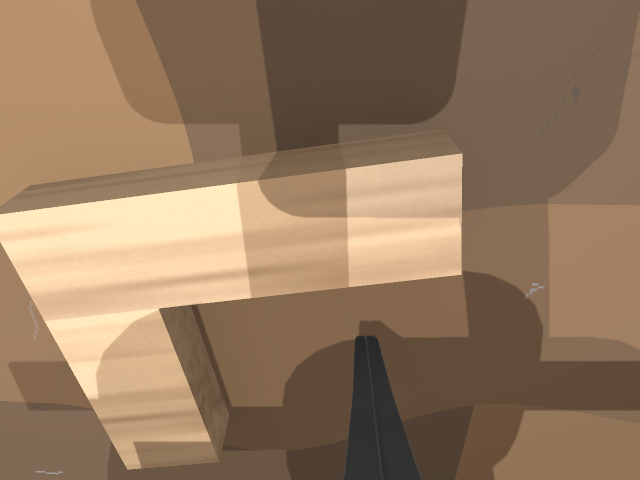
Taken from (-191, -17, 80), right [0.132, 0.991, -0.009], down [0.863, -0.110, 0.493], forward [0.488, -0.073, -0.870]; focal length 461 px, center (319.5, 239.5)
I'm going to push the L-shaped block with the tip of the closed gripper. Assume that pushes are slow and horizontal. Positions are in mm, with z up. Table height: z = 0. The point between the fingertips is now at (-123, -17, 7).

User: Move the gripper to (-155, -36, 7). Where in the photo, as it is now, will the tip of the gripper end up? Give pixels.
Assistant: (243, 223)

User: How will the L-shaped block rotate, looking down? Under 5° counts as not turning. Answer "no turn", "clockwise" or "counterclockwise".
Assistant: counterclockwise
